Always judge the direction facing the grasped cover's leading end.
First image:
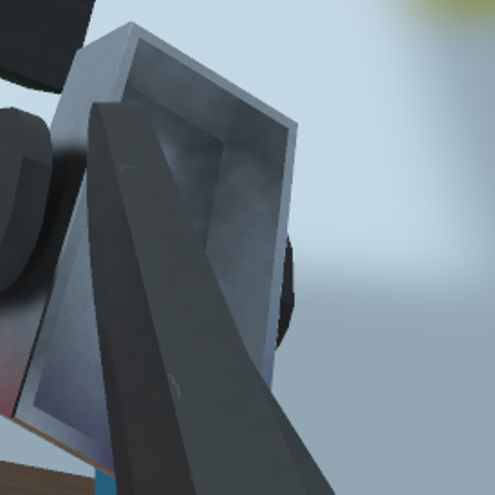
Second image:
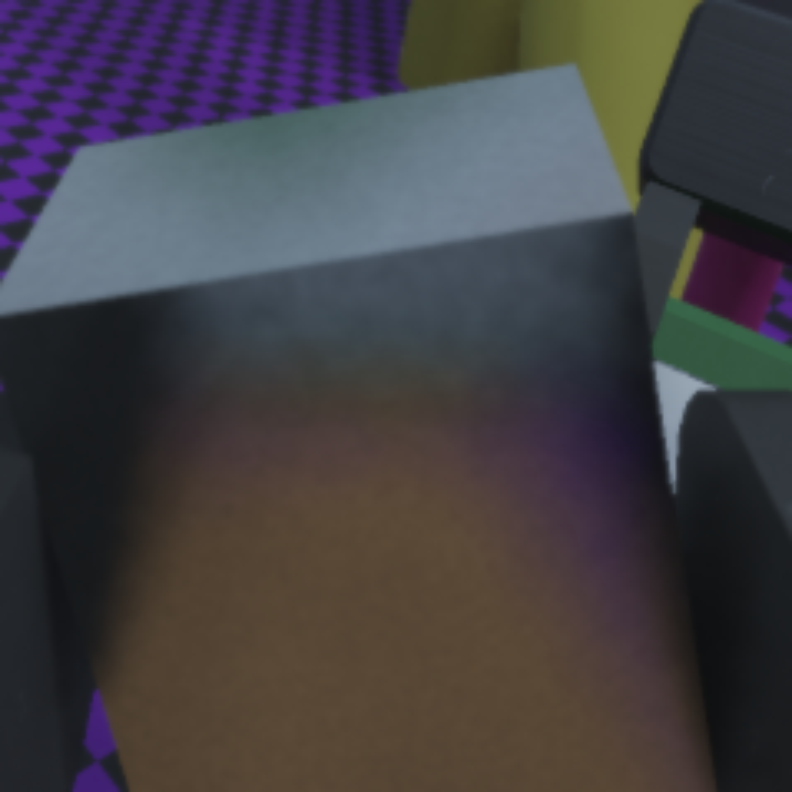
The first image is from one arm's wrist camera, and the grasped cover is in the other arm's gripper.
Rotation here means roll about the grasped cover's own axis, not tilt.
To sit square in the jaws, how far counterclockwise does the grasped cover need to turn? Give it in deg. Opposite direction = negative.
10
